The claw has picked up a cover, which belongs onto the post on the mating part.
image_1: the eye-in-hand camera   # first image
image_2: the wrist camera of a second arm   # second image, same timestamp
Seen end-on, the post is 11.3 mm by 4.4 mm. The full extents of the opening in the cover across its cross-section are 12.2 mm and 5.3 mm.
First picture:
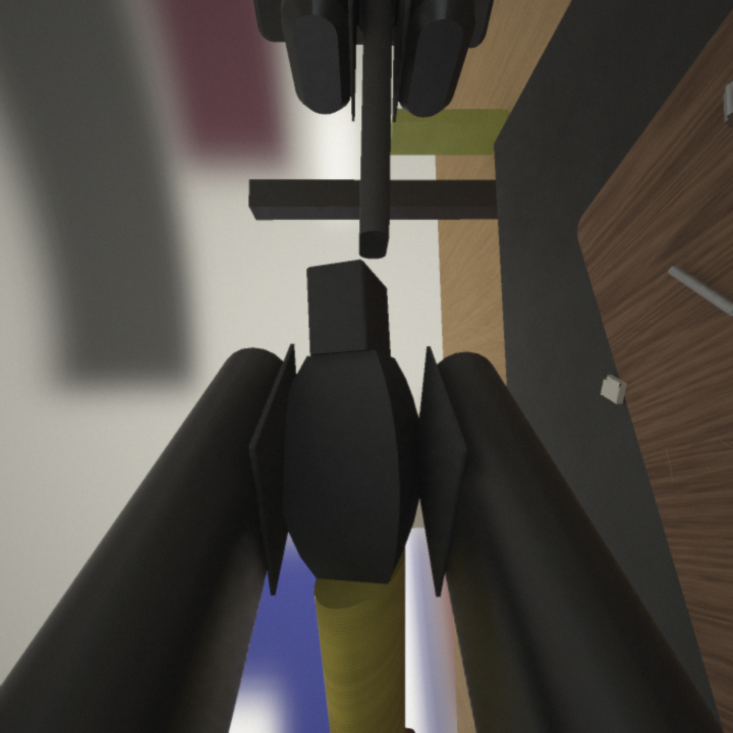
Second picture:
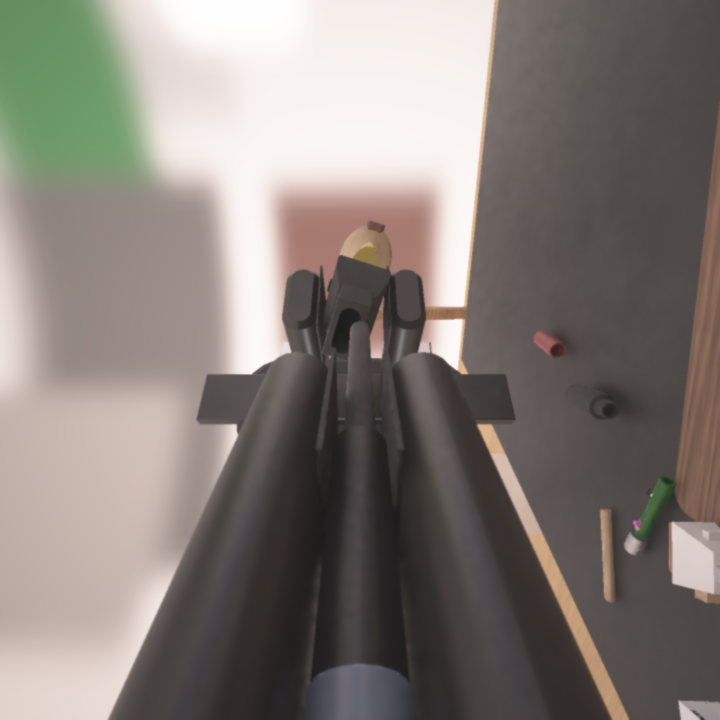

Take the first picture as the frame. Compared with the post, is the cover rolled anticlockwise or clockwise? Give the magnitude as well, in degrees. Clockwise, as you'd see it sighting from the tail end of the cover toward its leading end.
16.8° anticlockwise

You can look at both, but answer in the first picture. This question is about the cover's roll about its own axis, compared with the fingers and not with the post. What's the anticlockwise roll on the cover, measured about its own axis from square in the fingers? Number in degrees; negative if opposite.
16.8

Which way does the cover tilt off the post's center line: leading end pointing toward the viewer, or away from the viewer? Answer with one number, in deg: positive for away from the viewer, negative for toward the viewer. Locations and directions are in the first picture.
0.2

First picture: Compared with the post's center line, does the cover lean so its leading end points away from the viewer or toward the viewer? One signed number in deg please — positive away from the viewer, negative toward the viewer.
0.2

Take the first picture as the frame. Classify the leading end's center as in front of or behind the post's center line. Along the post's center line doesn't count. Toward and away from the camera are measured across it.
Behind

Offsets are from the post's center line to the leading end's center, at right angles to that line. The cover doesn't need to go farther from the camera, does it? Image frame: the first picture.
No, it doesn't.
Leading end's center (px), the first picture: (350, 278)
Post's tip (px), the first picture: (373, 246)
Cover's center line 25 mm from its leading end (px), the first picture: (358, 440)
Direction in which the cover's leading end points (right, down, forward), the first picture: [-0.05, -1.00, 0.08]
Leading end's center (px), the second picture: (345, 331)
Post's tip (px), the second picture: (360, 344)
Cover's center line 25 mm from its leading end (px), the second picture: (354, 300)
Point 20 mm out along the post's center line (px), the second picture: (360, 315)
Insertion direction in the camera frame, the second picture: [0.00, 0.44, -0.90]
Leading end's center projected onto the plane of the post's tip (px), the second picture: (345, 339)
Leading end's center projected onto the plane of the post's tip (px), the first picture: (351, 249)
